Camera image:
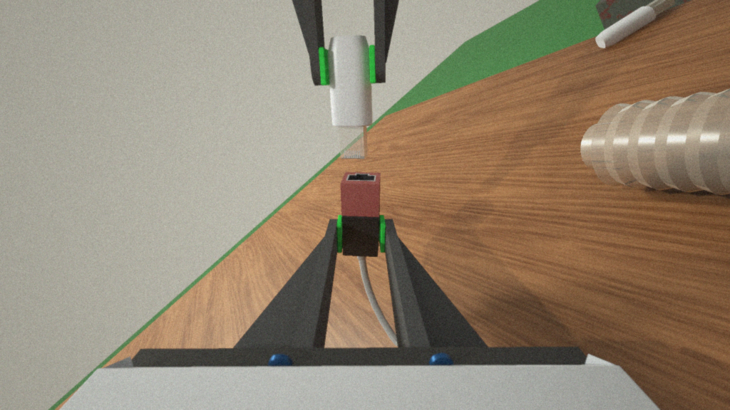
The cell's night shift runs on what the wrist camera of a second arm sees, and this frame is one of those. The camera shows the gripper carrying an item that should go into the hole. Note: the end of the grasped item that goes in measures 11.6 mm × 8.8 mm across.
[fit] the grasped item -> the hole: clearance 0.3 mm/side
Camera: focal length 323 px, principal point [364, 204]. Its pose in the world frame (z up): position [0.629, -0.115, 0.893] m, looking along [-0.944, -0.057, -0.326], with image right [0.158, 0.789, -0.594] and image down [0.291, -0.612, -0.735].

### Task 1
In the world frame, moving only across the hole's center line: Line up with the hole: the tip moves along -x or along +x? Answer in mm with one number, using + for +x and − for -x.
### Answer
7
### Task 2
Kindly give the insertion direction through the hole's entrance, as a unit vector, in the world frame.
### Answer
[-0.11, -0.58, -0.80]
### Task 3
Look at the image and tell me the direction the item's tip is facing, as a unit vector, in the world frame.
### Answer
[-0.06, -0.56, -0.83]
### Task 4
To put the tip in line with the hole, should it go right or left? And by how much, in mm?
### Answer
right, 3 mm
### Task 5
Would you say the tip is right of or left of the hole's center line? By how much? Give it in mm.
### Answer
left, 3 mm
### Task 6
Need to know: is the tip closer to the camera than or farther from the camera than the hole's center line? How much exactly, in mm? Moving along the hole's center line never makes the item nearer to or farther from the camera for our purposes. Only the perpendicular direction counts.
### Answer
farther, 6 mm
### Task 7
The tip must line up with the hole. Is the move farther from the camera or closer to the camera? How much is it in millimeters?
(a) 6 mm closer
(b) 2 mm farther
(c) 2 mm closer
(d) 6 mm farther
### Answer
a
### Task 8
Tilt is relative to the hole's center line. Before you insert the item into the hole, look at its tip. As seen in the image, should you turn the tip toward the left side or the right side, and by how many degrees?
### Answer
The left side, 2 degrees
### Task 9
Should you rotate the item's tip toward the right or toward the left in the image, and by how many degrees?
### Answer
Toward the left, 2°
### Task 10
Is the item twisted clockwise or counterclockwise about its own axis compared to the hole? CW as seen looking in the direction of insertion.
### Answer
clockwise
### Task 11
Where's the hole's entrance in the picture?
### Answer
[361, 177]
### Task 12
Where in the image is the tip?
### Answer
[354, 157]
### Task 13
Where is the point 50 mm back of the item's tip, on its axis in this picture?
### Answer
[348, 40]
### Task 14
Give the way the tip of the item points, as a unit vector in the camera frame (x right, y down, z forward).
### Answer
[0.04, 0.93, 0.36]
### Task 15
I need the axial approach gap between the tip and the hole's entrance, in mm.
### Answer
8 mm
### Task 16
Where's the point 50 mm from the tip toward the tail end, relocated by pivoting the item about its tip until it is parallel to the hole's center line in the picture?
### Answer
[352, 39]
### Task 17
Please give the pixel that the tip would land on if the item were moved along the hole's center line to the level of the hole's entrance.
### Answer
[354, 173]
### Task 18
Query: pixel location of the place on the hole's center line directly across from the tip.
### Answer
[361, 160]
